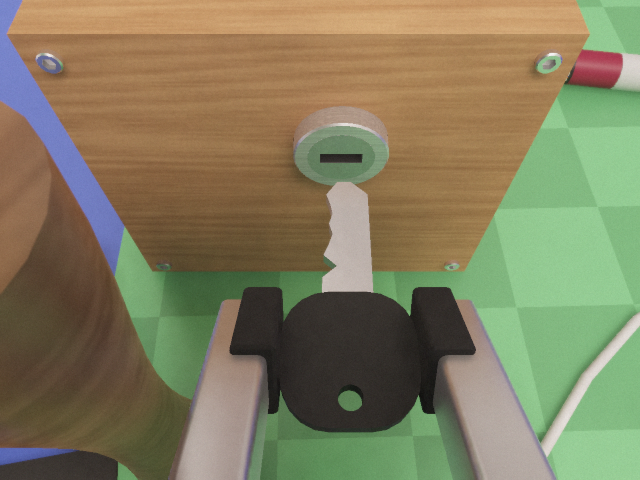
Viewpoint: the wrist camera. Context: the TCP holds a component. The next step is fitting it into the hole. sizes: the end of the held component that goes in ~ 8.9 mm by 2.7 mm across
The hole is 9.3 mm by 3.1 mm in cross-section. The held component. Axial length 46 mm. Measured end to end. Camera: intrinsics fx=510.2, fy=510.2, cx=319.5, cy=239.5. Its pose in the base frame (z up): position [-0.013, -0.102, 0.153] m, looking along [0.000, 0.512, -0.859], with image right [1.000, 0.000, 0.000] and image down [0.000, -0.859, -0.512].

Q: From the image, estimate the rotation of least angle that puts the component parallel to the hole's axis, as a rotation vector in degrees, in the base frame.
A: [0, 0, 0]
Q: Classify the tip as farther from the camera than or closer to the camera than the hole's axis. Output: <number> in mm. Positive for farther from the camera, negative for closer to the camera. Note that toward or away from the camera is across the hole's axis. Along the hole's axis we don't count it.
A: -6
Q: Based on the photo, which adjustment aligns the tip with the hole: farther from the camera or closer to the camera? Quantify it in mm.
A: 6 mm farther
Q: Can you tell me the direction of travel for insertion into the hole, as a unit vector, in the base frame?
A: [0.00, 1.00, 0.00]
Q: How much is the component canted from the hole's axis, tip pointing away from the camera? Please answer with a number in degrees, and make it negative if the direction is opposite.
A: 0
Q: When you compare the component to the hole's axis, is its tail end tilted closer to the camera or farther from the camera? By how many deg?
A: 0°
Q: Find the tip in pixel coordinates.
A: (343,186)
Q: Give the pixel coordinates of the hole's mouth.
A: (341,158)
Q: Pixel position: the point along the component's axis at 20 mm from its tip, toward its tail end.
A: (346,276)
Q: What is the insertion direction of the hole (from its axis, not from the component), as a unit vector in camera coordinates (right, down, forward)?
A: [0.00, -0.86, 0.51]
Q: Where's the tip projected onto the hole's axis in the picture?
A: (342,203)
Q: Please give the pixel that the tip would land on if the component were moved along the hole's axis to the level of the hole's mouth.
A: (342,140)
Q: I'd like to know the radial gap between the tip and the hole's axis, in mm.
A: 6
